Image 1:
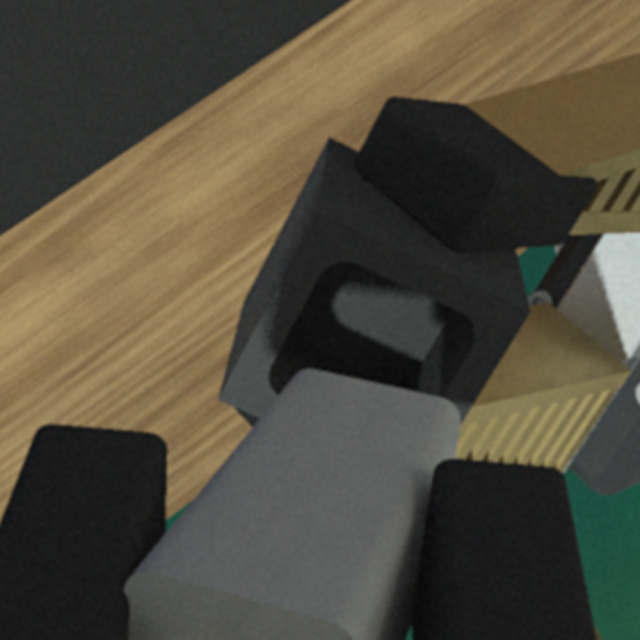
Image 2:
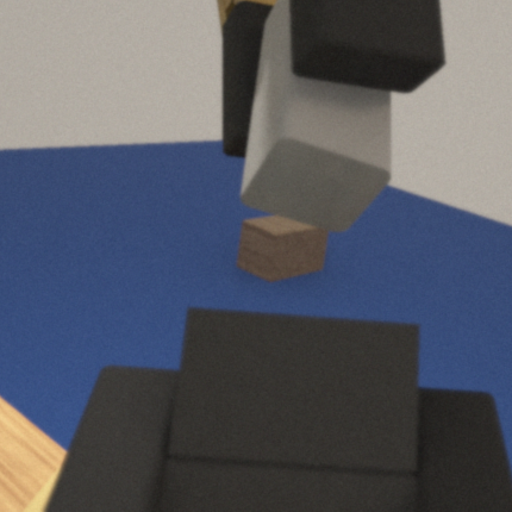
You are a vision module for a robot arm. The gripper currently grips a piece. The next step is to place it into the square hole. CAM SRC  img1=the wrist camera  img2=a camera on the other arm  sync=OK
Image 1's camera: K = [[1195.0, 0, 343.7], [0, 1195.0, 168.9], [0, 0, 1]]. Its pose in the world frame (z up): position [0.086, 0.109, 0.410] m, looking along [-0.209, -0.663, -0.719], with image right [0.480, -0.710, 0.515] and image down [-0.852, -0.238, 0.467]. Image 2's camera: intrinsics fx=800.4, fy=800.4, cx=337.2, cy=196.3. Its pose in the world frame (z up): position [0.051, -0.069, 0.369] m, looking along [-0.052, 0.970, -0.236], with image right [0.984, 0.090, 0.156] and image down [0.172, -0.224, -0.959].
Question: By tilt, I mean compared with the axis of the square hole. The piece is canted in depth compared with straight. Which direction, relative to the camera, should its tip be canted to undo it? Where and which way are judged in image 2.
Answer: Away from the camera
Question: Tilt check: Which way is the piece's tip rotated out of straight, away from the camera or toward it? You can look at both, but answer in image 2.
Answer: The tip is rotated 15° toward the camera.
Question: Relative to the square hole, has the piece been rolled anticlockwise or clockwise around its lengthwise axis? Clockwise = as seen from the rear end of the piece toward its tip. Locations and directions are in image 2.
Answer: Anticlockwise
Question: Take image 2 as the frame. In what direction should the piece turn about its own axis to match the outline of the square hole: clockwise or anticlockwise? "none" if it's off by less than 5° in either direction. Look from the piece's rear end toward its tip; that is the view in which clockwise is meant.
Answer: Clockwise
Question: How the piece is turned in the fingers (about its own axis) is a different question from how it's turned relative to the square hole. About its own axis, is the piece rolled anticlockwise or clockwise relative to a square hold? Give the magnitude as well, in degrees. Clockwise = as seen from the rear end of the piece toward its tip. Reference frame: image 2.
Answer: Clockwise, 1°
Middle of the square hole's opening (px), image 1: [371, 356]
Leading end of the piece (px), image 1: [367, 462]
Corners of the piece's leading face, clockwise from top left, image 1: [293, 364], [463, 402], [440, 559], [277, 518]
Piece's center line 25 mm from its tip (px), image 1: [275, 623]
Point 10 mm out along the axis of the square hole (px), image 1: [369, 407]
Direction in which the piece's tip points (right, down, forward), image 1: [0.28, -0.22, 0.93]
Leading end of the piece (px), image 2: [314, 188]
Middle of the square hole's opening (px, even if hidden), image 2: [302, 338]
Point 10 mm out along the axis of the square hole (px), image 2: [308, 258]
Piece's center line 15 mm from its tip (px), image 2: [320, 103]
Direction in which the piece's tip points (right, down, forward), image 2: [-0.04, 0.80, -0.60]
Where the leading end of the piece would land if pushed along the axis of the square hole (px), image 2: [302, 338]
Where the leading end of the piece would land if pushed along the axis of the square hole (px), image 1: [371, 356]
